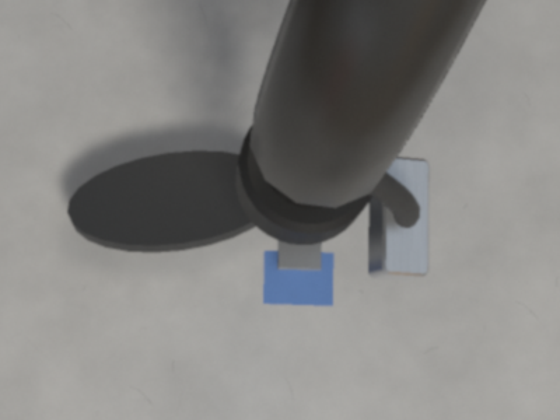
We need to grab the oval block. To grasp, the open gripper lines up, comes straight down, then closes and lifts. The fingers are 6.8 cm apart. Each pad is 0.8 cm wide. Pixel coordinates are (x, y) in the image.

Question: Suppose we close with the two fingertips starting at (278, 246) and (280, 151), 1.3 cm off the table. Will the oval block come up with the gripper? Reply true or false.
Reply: false
